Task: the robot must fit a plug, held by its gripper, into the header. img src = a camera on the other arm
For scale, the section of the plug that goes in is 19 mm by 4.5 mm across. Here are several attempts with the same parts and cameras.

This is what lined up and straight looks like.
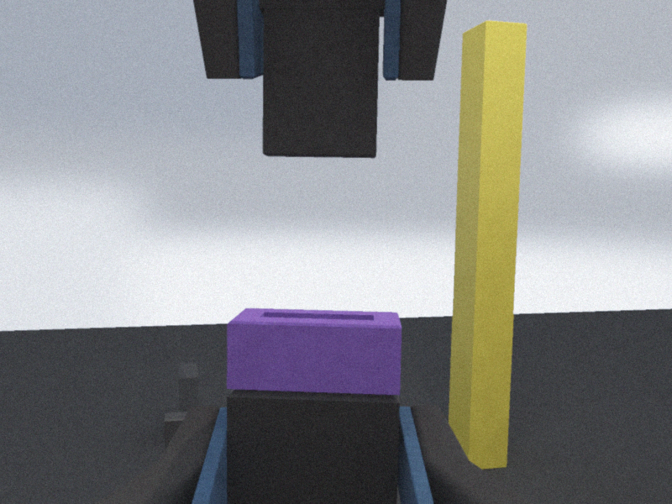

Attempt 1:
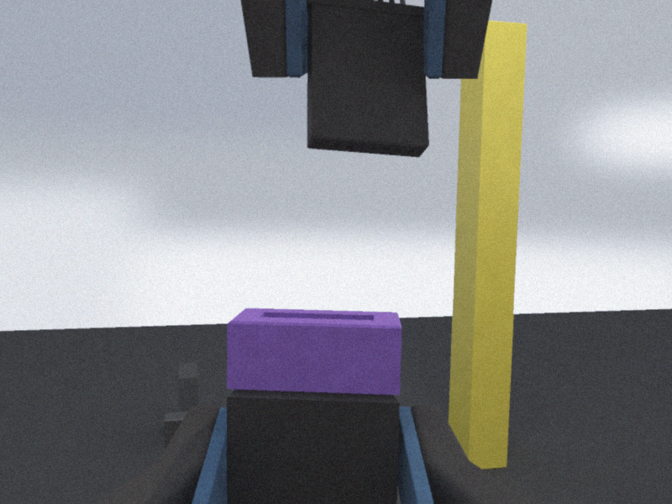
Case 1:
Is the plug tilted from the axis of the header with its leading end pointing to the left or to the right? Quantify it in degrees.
2 deg right
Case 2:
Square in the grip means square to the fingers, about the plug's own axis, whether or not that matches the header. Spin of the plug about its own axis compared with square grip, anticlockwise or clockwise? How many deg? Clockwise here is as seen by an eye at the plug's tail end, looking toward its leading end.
15 deg anticlockwise
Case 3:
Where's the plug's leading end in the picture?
[368, 148]
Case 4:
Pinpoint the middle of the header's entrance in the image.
[317, 316]

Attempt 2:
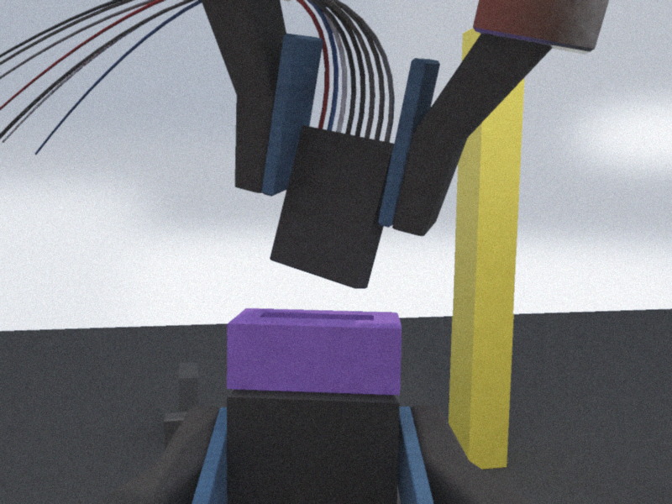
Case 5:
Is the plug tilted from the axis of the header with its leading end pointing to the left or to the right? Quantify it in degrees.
13 deg left
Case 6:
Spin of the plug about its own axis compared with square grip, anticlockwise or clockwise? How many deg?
14 deg clockwise
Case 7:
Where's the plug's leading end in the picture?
[316, 274]
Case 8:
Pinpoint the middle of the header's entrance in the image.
[317, 316]

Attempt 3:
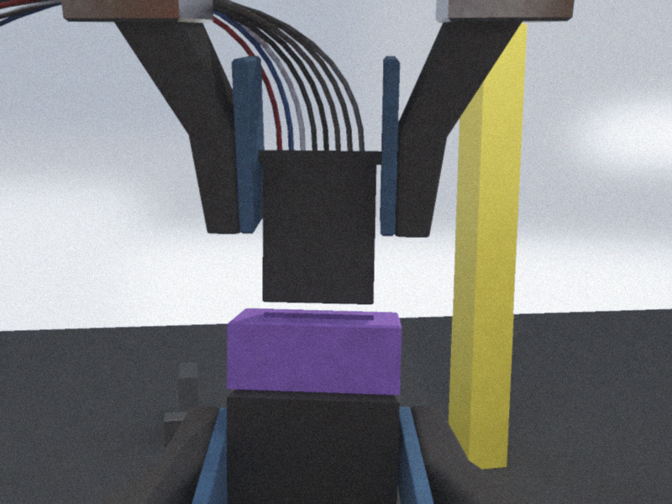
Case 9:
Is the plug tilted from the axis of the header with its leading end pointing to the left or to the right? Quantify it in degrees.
0 deg
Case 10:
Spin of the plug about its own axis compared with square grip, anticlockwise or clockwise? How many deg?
0 deg
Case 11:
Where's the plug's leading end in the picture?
[318, 301]
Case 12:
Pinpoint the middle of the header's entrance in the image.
[317, 316]

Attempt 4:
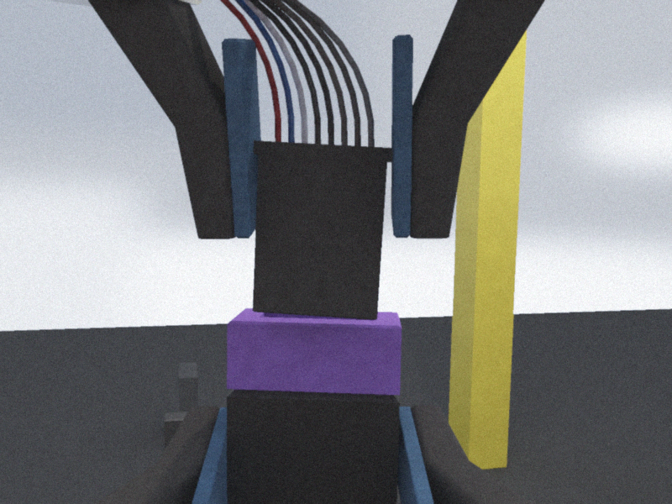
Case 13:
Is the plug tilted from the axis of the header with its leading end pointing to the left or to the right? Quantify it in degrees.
2 deg left
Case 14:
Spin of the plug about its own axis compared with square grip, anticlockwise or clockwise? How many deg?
0 deg
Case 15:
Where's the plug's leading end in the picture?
[315, 313]
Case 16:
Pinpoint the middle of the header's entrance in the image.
[317, 316]

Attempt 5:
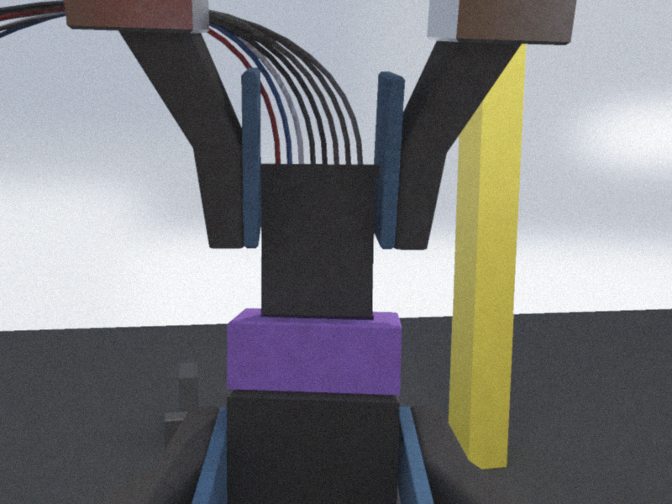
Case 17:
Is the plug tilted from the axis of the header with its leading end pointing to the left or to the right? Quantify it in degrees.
0 deg
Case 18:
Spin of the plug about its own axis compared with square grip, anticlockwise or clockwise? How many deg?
8 deg clockwise
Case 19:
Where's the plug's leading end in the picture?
[317, 314]
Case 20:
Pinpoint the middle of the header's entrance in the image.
[317, 316]

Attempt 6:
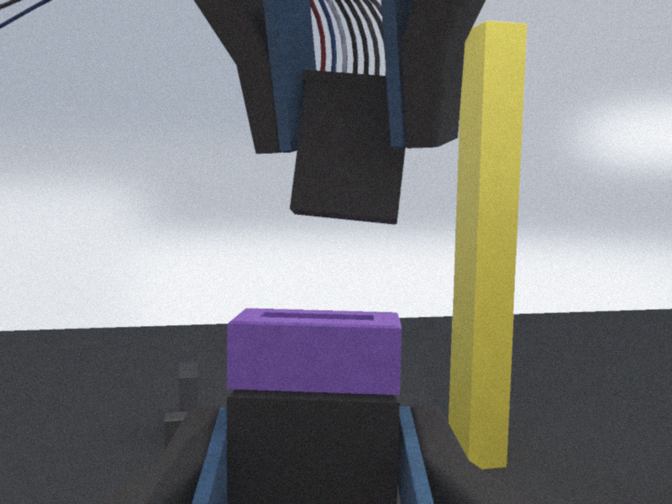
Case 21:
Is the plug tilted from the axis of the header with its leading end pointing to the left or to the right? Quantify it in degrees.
6 deg left
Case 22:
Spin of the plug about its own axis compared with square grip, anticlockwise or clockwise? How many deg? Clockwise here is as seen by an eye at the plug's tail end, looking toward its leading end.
20 deg anticlockwise
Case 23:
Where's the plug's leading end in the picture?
[343, 217]
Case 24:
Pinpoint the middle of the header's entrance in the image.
[317, 316]
